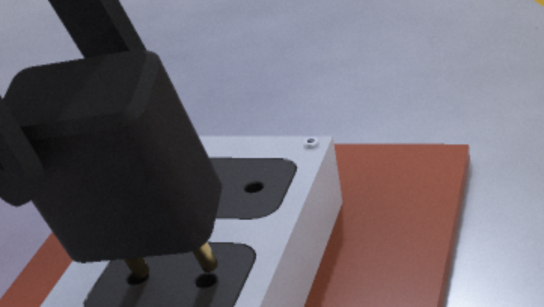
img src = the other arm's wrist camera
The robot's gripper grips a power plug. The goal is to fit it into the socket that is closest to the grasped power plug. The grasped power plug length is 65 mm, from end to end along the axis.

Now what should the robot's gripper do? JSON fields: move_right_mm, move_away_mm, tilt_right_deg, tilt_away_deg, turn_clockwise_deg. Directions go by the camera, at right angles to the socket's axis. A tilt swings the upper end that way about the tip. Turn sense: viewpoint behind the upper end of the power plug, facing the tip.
{"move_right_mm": -1.8, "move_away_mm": -1.0, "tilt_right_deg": 12, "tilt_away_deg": 12, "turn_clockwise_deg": 5}
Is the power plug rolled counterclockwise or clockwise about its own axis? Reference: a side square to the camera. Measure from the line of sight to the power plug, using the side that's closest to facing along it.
Clockwise
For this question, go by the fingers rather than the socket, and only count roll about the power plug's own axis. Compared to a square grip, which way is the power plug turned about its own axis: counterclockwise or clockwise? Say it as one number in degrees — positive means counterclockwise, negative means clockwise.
26
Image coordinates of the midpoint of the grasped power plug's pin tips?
(176, 269)
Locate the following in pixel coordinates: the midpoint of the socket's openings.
(171, 278)
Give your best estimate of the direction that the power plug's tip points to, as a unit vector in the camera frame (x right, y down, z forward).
[0.29, 0.73, 0.62]
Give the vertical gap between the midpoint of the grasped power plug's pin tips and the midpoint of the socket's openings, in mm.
1.6 mm
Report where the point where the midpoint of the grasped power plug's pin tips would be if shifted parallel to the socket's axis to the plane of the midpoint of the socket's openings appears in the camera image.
(177, 274)
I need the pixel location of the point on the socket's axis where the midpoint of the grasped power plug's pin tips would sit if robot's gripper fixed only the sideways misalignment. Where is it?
(169, 273)
